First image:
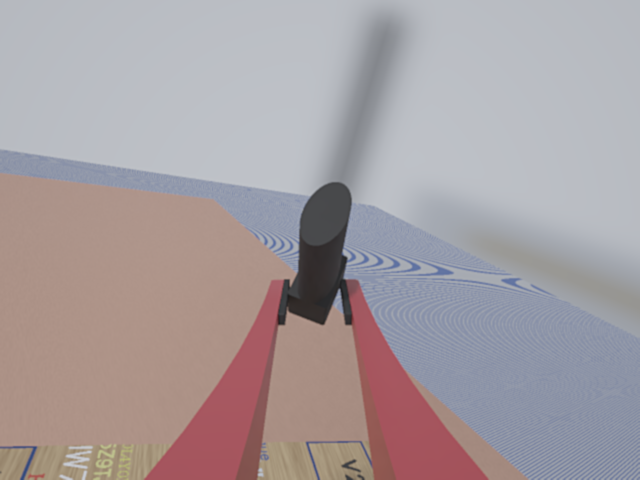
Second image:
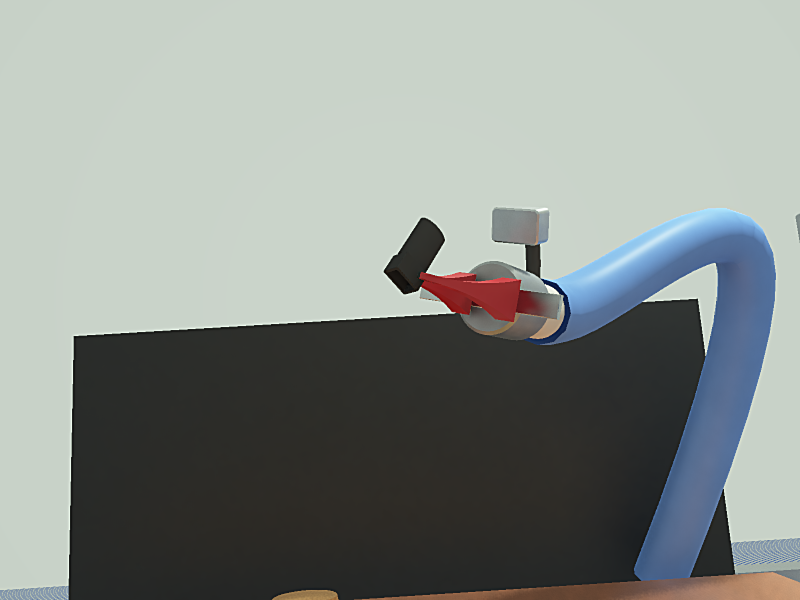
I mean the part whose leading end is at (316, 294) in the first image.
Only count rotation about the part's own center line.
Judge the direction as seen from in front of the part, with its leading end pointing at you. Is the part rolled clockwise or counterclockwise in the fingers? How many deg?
Counterclockwise, 22°
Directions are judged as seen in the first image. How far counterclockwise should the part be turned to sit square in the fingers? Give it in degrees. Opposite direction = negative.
22
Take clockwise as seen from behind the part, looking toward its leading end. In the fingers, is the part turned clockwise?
Yes
